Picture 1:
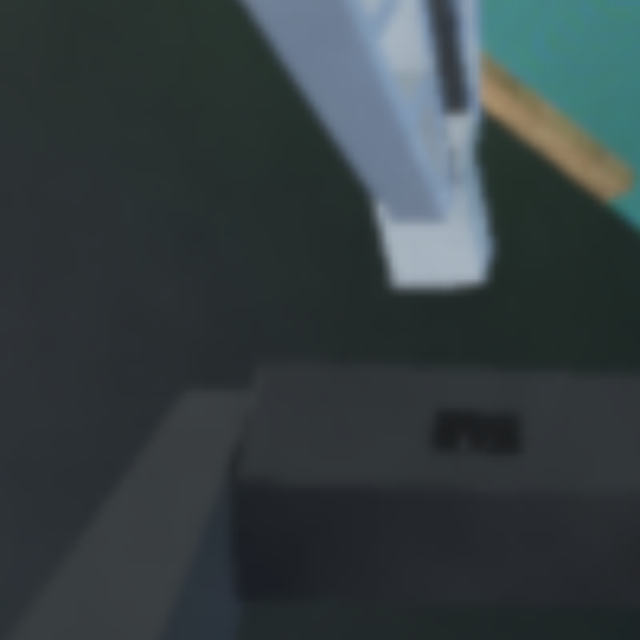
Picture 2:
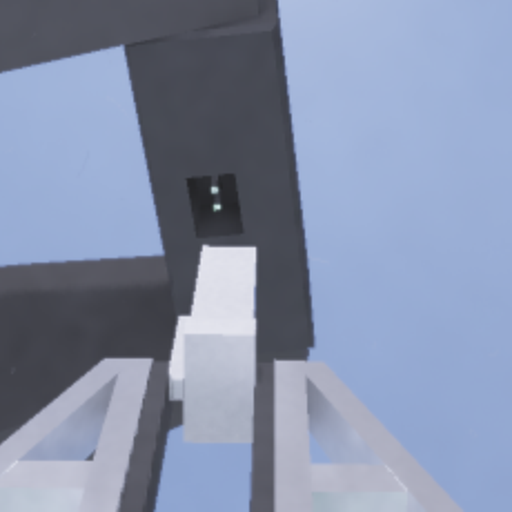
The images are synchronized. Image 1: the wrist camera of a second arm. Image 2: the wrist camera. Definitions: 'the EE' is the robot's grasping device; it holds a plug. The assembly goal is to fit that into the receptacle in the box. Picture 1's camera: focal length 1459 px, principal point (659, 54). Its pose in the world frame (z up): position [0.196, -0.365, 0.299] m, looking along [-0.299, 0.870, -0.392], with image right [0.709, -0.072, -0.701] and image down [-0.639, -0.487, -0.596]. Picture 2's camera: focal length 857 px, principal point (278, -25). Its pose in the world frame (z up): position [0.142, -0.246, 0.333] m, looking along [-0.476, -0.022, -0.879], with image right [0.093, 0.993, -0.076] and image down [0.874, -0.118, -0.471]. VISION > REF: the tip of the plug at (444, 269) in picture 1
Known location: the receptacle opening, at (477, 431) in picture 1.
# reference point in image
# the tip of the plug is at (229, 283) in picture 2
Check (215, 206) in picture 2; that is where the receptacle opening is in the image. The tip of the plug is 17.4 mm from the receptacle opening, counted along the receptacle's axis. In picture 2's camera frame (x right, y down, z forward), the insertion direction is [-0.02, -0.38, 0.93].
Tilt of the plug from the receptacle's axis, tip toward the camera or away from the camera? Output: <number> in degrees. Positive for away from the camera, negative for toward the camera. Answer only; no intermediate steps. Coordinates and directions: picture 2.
11
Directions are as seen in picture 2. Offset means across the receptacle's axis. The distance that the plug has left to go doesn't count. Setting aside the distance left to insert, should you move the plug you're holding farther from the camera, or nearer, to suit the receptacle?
Farther
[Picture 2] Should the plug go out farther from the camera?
Yes
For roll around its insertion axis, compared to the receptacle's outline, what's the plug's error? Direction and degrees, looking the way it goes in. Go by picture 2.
Clockwise 7°
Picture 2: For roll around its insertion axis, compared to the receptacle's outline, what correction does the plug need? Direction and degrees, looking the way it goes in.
Counterclockwise 7°
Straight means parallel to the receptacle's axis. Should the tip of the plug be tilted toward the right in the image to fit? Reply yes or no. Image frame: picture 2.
no
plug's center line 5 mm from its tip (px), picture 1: (435, 225)
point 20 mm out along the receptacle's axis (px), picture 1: (487, 266)
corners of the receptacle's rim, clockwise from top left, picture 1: (435, 409), (522, 412), (521, 454), (430, 450)
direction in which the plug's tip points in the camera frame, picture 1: [0.09, 0.87, 0.49]
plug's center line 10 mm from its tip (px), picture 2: (223, 348)
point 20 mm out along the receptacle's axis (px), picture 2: (206, 339)
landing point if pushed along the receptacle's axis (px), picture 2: (233, 175)
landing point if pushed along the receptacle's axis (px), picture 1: (438, 410)
